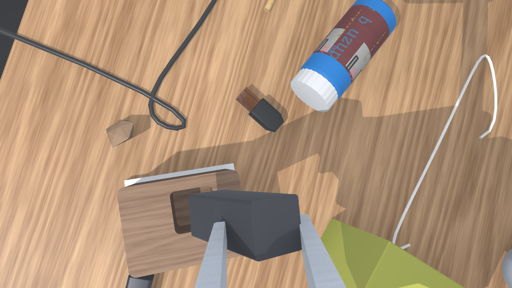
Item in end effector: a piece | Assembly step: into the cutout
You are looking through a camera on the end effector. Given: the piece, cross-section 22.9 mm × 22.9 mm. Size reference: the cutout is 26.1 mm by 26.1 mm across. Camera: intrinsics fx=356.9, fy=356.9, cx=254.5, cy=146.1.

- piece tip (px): [209, 212]
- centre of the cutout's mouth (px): [193, 209]
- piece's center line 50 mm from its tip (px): [255, 221]

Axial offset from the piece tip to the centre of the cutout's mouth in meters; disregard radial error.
Can't tell exactly from nearly end-on: roughly 0.0080 to 0.0310 m. A side view would help.
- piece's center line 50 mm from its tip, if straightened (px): [215, 228]
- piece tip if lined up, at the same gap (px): [194, 214]

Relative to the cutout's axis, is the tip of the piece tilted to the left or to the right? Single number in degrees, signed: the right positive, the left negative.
-21

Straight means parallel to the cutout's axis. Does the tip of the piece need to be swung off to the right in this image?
Yes.

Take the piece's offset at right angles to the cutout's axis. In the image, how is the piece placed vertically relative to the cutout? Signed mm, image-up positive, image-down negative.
+1.2 mm

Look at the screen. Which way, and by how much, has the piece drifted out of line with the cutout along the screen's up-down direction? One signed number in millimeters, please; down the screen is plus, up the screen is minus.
-1.2 mm

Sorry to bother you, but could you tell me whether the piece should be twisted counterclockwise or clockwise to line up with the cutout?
Counterclockwise

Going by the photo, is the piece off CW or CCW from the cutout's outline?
It's off 4° CW.

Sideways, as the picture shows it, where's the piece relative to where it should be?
Too far right

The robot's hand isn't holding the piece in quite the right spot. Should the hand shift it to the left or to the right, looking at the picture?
It should shift it to the left.

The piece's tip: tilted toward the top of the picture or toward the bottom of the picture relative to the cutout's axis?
down

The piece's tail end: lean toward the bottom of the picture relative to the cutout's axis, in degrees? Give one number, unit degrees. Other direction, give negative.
-2
